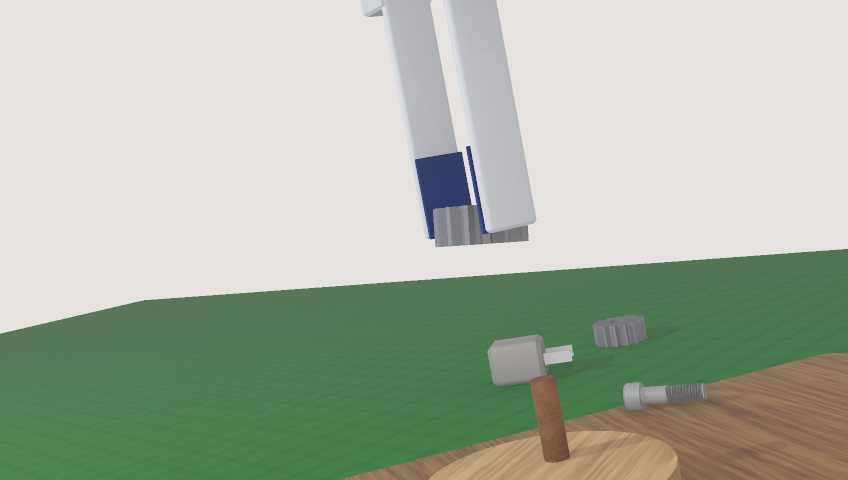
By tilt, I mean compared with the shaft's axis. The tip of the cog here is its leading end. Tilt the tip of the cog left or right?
Right
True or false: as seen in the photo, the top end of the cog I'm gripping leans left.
False
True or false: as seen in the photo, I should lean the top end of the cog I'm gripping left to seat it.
True
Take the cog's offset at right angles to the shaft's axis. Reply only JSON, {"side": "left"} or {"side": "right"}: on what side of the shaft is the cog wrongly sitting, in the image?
{"side": "left"}
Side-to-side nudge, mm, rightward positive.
12.1 mm
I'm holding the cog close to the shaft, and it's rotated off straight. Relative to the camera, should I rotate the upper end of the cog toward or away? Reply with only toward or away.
toward
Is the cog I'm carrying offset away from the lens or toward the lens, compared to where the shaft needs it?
It's offset toward the lens.
